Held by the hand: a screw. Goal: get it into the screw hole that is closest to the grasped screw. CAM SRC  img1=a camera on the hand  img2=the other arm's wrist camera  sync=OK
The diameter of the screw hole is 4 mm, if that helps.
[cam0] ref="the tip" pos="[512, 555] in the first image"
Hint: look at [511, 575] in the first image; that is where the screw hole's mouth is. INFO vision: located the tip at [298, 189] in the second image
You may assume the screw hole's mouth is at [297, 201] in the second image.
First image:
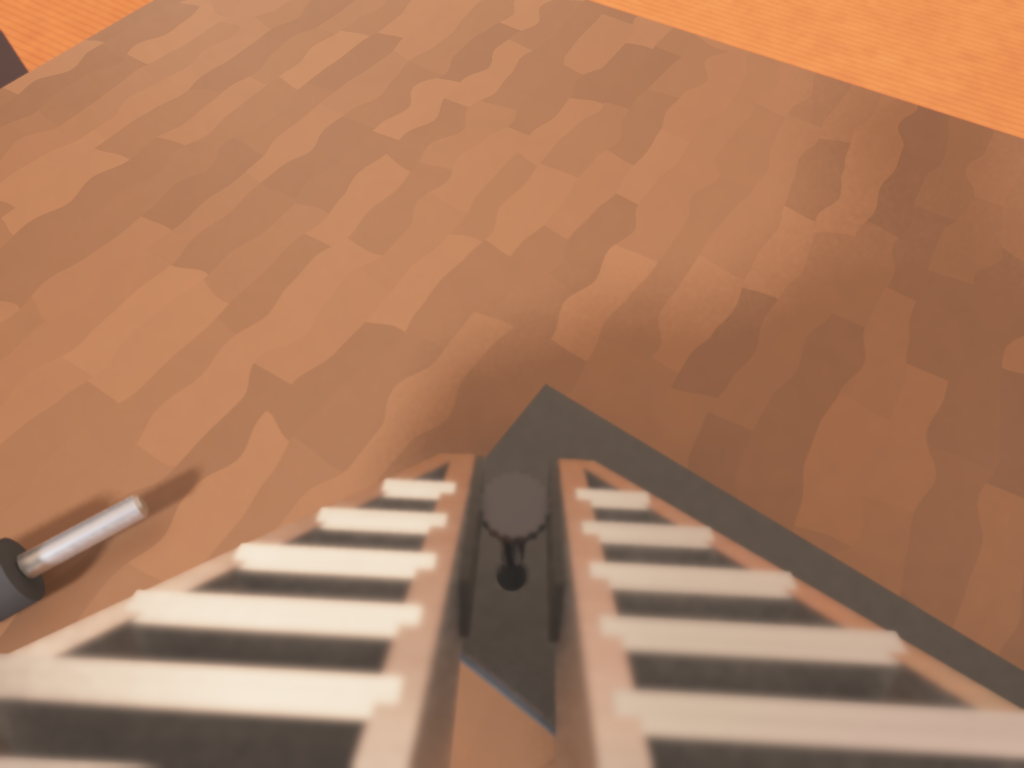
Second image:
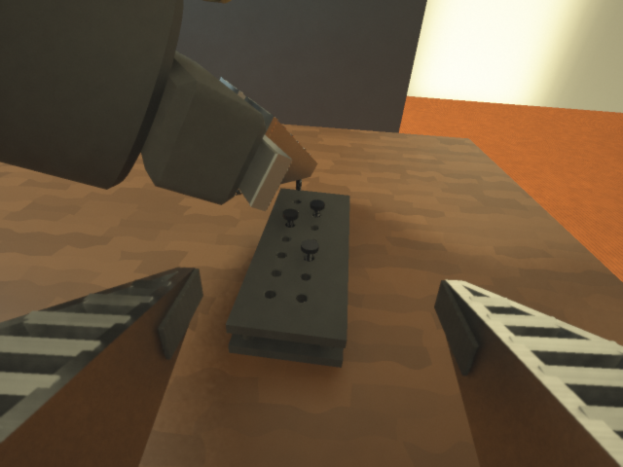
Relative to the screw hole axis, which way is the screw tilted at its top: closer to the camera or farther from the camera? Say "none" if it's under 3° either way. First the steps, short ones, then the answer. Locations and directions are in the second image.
If it were straight, the screw would be seen about 63° from end-on
It's seen about 63° from end-on
Its top leans 63 - 63 = 0°
Answer: none
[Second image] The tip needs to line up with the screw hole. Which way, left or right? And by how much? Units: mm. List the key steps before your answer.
Tip at [298, 189], screw hole at [297, 201]
Gap along the axis ≈ 7.0 mm
Pushed straight in, it lands at [297, 201]
Its miss has a component of 0.8 px right
Scale that way ≈ 1.92 px/mm
Offset = 0.8 / 1.92 = 0.4 mm
Answer: 0.4 mm left
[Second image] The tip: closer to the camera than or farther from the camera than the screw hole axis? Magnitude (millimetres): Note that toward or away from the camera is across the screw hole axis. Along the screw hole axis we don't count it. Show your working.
The second image: tip at [298, 189], screw hole at [297, 201]
The first image: tip at [512, 555], screw hole at [511, 575]
Let g be the gap along the axis, d the offset away from the second image's camera, and s the offset to the right in the second image
s ≈ 0.4 mm
In the second image it looks 6.2 mm out along the axis: 0.87 g + 0.49 d = 6.2
In the first image it looks 0.0 mm across the axis (right is positive): -0.9 d + 0.44 s = 0.0
Solving: g = 7.0 mm, d = 0.2 mm
Answer: 0.2 mm farther
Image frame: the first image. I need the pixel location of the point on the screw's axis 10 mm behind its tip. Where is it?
[513, 527]
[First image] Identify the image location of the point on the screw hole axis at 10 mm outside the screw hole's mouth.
[512, 551]
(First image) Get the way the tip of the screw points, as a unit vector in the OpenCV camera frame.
[0.00, 0.54, 0.84]
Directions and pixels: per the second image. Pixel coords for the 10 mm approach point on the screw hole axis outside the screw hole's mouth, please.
[297, 184]
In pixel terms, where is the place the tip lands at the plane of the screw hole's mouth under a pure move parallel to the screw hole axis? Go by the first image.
[511, 571]
